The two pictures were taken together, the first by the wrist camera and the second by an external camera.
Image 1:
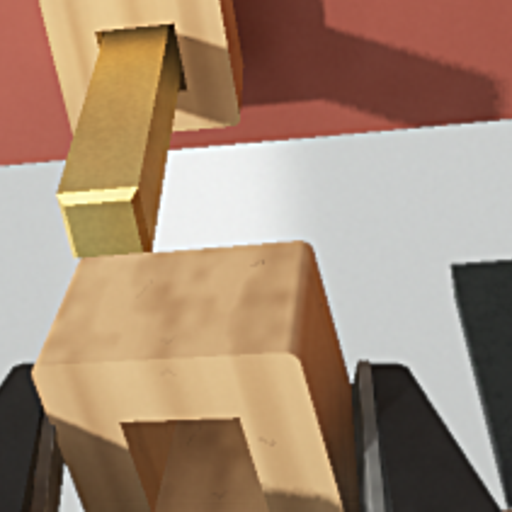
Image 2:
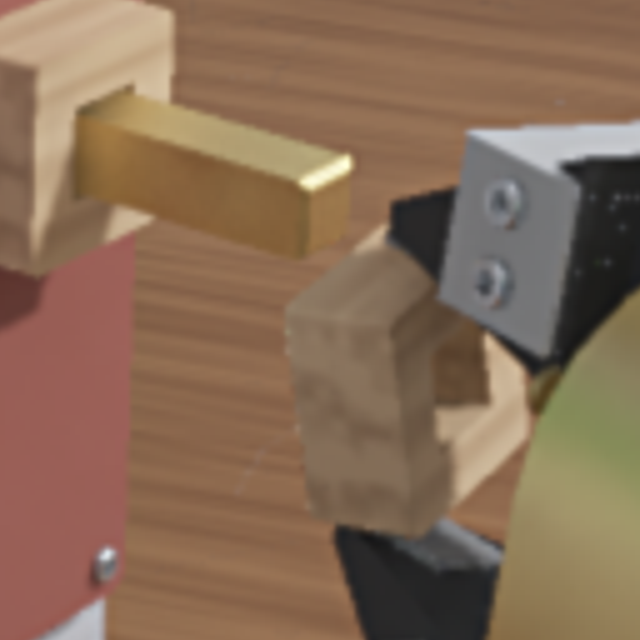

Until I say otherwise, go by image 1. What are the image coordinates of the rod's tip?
(103, 229)
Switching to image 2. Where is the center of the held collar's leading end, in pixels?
(355, 364)
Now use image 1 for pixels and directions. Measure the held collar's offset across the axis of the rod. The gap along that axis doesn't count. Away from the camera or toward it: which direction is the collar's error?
Away from the camera.
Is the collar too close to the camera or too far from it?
Too far
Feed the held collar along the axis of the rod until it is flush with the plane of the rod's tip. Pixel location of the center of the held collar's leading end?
(226, 273)
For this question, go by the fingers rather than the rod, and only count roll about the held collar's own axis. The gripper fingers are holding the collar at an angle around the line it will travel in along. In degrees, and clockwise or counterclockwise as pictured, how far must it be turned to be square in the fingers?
15 degrees, clockwise
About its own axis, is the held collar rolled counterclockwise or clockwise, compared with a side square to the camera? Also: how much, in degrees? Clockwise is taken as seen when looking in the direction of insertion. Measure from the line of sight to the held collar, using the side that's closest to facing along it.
counterclockwise, 24°
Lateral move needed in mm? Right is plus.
-14 mm
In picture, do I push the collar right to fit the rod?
No
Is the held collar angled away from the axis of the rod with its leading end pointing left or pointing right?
right
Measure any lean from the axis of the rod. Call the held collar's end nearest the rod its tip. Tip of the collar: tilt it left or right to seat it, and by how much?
Left by 7°
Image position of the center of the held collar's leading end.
(221, 346)
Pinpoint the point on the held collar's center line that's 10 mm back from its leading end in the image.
(201, 439)
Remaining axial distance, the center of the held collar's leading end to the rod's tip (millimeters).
9 mm
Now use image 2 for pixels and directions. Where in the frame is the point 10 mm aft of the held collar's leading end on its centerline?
(437, 377)
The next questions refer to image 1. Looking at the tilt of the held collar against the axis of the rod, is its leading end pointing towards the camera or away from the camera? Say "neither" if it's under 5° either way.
neither
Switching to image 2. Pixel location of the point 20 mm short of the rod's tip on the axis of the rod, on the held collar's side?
(488, 259)
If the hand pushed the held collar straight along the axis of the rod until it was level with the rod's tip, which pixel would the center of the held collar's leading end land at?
(284, 341)
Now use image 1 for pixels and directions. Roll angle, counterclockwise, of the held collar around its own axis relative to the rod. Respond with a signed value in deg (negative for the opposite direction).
6
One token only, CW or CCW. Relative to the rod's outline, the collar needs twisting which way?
CW
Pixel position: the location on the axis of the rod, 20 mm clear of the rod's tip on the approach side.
(63, 403)
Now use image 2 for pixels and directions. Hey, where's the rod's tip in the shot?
(329, 211)
